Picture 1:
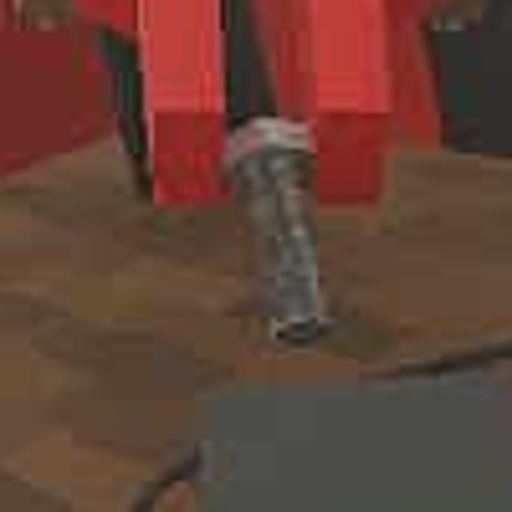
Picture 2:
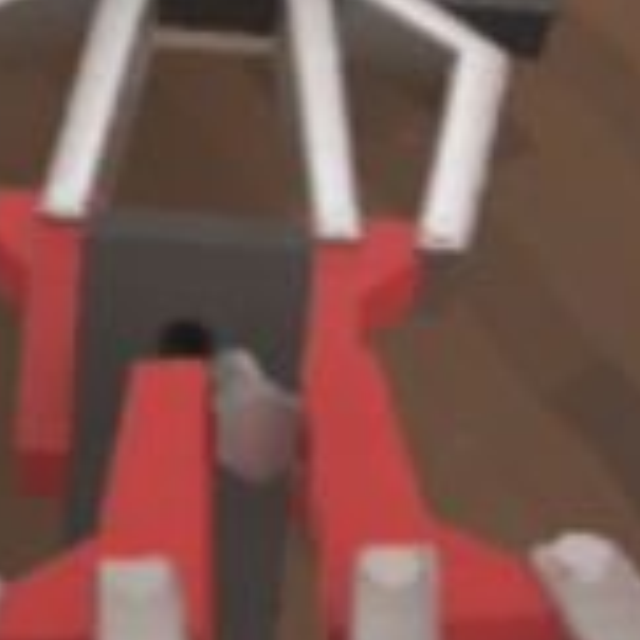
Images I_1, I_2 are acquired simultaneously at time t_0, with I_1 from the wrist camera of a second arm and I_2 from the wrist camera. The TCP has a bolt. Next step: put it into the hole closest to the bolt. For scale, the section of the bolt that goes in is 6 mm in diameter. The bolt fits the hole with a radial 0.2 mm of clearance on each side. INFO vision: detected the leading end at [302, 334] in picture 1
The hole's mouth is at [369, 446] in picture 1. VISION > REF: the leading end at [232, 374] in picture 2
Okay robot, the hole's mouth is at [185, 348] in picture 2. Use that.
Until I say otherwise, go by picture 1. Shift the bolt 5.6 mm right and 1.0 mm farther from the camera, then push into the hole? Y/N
No. Tilt the bolt's tail end 6 deg right, pivoting on its leading end. Then make that move, and push it straight in.
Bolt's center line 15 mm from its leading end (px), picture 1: [278, 207]
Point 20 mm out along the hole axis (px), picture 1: [354, 268]
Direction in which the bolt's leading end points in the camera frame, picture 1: [0.17, 0.88, -0.45]
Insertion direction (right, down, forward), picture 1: [0.06, 0.87, -0.48]
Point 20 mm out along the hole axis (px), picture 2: [180, 400]
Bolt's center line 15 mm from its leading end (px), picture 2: [249, 413]
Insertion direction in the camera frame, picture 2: [0.01, -0.16, 0.99]
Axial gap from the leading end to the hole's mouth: 12.2 mm
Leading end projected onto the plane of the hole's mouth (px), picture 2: [232, 343]
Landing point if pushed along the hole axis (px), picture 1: [309, 446]
